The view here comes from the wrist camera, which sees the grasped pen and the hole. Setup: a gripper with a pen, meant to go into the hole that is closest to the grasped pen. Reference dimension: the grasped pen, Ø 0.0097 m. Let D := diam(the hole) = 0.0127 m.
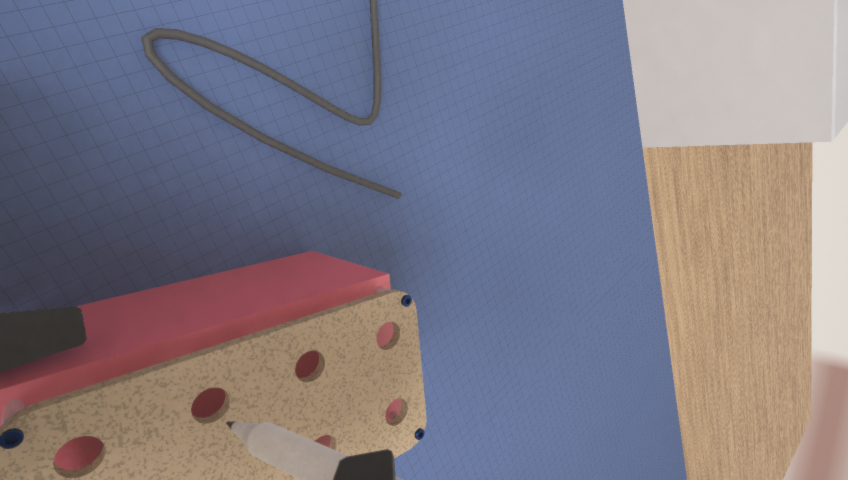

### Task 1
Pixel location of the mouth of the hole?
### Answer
(210, 405)

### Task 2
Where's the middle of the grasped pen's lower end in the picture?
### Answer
(227, 422)

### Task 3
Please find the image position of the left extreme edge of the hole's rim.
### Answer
(191, 411)

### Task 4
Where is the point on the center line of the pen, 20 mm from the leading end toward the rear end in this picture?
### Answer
(265, 440)

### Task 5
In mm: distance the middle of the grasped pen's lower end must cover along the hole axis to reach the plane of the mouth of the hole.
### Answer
17.5 mm

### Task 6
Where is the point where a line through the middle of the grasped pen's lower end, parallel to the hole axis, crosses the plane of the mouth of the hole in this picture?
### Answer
(211, 402)

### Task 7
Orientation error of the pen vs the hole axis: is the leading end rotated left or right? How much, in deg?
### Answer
15 degrees left

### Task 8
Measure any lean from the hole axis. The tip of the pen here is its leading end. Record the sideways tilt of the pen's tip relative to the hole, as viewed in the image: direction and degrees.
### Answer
Left, 15°

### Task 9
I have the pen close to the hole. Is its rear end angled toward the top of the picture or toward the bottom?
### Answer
Top

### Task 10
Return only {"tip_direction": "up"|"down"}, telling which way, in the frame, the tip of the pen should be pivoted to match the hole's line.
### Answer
{"tip_direction": "up"}

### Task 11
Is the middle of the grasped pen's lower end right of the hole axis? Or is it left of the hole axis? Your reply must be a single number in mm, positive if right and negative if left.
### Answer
+0.3
